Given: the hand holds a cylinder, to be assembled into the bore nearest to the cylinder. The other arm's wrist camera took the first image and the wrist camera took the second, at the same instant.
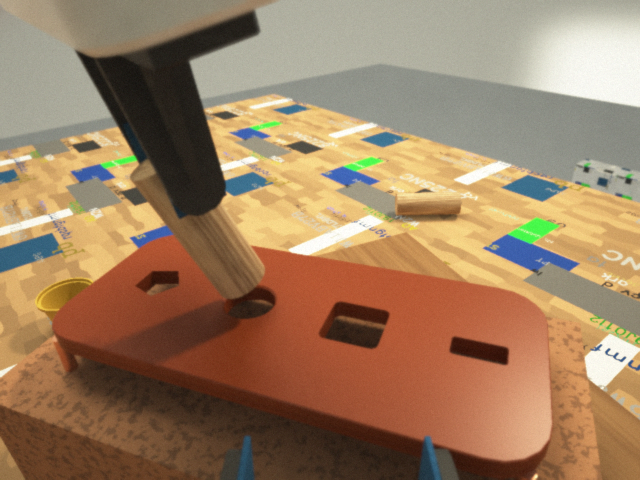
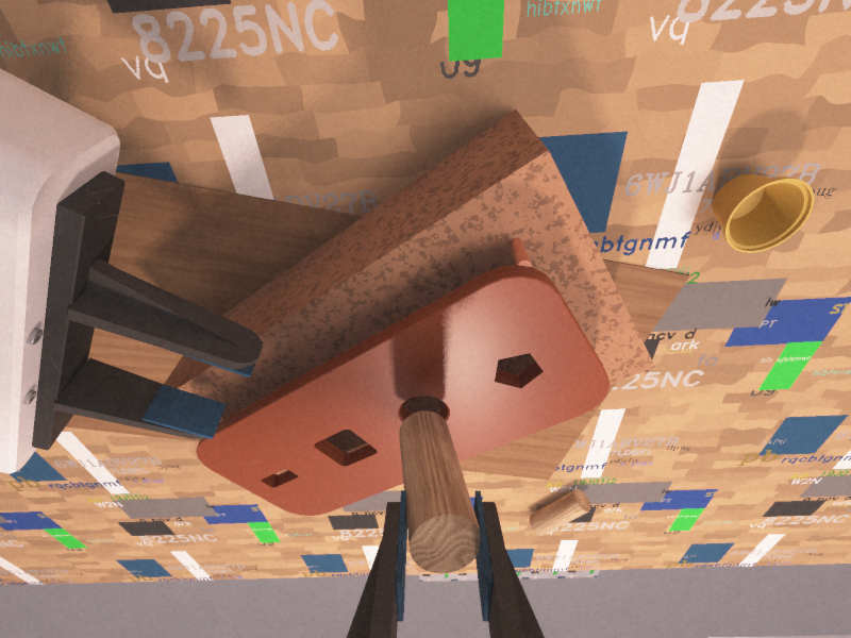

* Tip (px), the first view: (241, 279)
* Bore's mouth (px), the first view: (249, 301)
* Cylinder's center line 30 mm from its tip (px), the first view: (198, 219)
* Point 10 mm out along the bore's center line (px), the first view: (246, 280)
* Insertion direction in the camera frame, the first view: [0.04, 0.86, 0.50]
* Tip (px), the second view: (423, 433)
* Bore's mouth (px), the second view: (424, 413)
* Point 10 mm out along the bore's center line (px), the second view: (423, 433)
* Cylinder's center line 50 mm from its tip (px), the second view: (443, 532)
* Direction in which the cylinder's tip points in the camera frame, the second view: [-0.11, -0.28, 0.95]
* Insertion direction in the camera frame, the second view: [0.00, -0.62, 0.79]
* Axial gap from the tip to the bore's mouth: 11.1 mm
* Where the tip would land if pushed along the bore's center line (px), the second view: (423, 410)
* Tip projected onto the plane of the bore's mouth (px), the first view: (245, 302)
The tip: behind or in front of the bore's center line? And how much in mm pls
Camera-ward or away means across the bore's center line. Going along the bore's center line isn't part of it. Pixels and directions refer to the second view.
In front, 1.8 mm
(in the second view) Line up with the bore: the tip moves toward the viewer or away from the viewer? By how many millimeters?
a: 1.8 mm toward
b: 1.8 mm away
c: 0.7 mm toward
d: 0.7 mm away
b
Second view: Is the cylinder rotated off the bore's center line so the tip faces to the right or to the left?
Left
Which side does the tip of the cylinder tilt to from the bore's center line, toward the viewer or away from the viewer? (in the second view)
Away
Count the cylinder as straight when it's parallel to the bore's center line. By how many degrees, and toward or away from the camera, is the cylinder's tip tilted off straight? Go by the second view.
22 degrees, away from the camera.
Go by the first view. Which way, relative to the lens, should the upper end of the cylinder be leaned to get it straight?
Away from the lens
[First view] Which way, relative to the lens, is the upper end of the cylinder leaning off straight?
Toward the lens
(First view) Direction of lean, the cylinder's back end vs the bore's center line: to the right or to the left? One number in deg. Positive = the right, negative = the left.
-22
